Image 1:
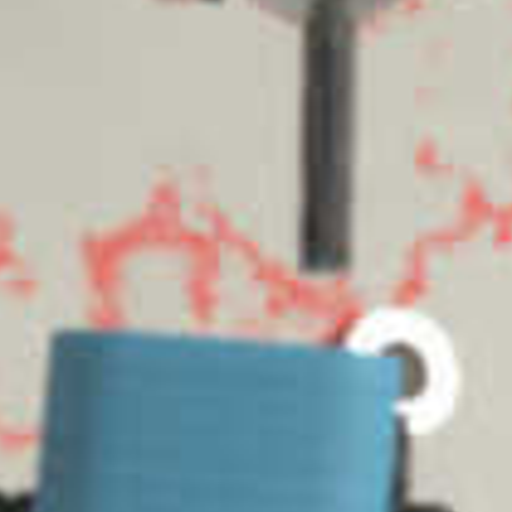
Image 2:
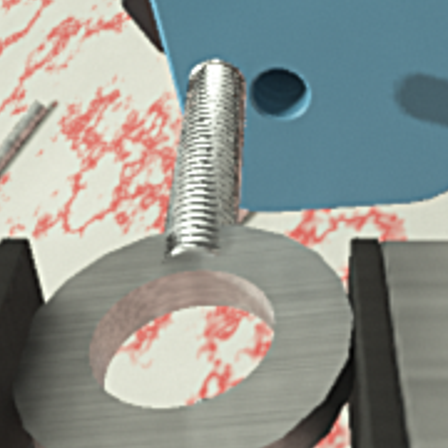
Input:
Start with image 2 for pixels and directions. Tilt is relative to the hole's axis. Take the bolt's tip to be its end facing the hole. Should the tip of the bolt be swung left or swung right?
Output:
It should be swung right.
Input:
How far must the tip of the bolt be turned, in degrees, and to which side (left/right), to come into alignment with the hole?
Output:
4 degrees, right
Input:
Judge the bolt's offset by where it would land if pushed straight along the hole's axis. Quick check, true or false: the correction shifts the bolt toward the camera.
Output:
False
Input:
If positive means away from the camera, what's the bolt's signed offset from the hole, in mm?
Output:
-5.5 mm
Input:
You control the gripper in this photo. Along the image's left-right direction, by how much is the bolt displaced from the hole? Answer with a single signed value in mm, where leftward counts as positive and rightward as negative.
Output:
+6.7 mm
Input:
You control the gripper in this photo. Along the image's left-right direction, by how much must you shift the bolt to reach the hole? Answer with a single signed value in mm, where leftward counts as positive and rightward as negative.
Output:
-6.7 mm
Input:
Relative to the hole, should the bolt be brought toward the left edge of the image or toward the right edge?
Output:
It should be brought toward the right edge.
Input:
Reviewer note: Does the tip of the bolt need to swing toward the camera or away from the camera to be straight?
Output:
The tip needs to swing 4° toward the camera.
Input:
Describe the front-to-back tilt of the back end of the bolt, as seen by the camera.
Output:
Leaning toward the camera
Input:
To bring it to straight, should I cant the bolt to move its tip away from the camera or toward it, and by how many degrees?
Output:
Tip toward the camera, 4°
